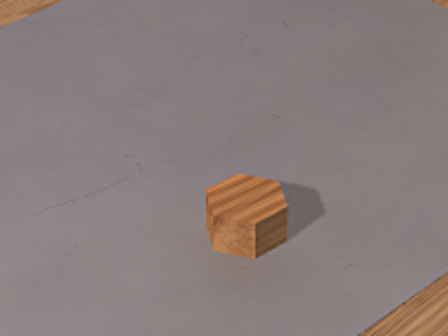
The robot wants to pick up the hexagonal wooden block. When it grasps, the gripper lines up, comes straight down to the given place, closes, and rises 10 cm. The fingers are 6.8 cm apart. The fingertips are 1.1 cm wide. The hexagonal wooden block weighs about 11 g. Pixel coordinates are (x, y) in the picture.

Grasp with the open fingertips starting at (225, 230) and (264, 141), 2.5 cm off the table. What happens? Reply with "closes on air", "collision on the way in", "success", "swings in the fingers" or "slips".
closes on air
